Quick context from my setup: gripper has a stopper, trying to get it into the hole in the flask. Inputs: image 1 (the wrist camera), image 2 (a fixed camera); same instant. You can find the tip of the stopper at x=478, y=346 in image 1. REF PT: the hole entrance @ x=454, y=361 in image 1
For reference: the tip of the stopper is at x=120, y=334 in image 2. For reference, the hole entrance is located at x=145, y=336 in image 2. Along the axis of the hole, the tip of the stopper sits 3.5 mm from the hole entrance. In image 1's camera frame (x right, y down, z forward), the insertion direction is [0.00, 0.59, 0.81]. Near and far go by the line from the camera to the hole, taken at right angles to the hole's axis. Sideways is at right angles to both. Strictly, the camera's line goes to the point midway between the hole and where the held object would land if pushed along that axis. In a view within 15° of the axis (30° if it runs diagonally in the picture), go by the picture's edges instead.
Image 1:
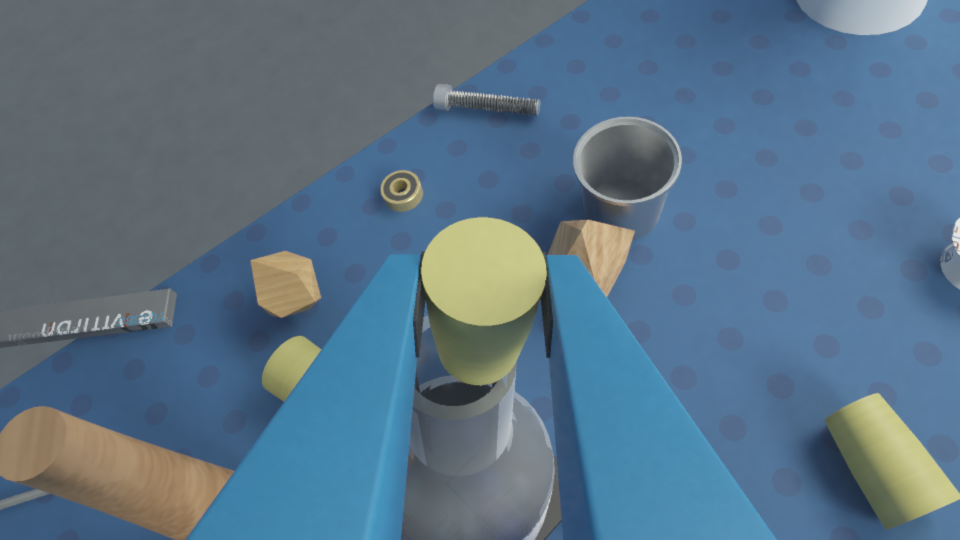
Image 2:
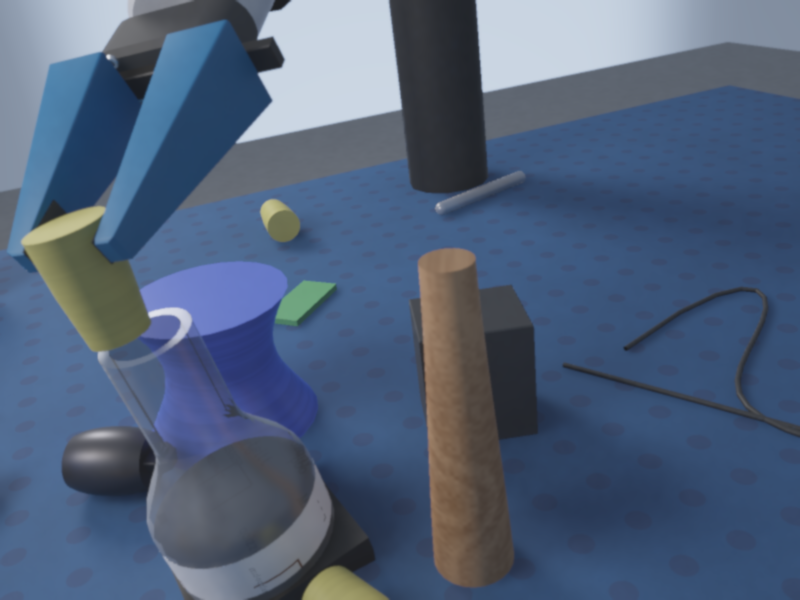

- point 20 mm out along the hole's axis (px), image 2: x=115, y=284
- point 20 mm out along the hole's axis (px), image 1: x=451, y=319
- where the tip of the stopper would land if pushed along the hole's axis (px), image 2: x=126, y=342
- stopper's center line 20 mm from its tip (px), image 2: x=92, y=278

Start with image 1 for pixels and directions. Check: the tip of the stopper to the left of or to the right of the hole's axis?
right

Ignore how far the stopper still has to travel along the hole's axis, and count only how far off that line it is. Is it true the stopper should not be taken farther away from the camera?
Yes

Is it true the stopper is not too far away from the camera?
No
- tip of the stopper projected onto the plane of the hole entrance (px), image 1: x=478, y=353

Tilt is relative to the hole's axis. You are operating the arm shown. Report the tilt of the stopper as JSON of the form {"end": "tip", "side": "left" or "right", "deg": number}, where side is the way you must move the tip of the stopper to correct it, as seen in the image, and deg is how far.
{"end": "tip", "side": "right", "deg": 1.7}

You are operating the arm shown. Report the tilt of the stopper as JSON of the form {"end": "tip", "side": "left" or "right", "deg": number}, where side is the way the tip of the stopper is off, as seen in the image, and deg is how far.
{"end": "tip", "side": "left", "deg": 1.7}
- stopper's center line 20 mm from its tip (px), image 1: x=481, y=309

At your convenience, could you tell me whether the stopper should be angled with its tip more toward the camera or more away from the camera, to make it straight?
Toward

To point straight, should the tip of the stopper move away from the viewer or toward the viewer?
toward

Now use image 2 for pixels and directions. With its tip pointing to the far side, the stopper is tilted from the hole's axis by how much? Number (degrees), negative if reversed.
-5.1

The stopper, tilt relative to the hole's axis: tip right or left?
left
